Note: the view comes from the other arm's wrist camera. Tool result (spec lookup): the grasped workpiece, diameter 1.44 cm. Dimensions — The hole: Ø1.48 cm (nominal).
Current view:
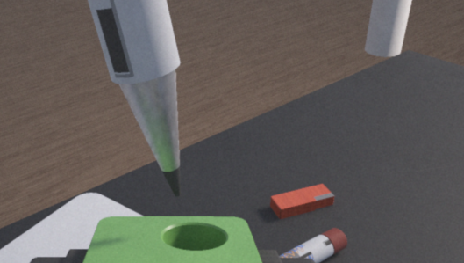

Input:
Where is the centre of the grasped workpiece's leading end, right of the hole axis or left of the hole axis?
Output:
Left

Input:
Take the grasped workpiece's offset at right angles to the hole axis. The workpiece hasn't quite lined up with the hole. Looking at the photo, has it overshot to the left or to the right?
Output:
It has overshot to the left.

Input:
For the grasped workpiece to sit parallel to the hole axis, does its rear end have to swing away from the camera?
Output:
Yes

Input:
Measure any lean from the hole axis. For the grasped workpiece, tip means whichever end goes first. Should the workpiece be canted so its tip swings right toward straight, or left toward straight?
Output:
Left

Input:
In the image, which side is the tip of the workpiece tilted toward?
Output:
Right

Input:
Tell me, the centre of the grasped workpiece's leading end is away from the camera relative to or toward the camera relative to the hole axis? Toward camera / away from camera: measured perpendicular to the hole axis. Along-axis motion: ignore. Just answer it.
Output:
Away

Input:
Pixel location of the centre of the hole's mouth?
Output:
(194, 235)

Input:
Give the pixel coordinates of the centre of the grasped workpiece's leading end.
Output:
(177, 194)

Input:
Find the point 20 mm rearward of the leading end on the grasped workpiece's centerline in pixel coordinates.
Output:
(157, 116)

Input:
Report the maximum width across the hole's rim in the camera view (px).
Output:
64

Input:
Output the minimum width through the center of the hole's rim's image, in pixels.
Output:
27

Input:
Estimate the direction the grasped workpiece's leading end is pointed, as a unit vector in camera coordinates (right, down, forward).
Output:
[0.22, 0.87, 0.45]

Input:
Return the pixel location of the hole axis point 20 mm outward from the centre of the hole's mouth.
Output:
(195, 151)

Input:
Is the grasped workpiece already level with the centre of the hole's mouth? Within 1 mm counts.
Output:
No

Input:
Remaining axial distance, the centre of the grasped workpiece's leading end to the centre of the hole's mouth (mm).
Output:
9.1 mm

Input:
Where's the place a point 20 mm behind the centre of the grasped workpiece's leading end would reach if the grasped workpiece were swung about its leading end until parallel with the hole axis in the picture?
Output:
(178, 108)

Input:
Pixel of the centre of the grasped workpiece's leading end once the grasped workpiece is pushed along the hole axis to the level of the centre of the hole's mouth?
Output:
(177, 231)
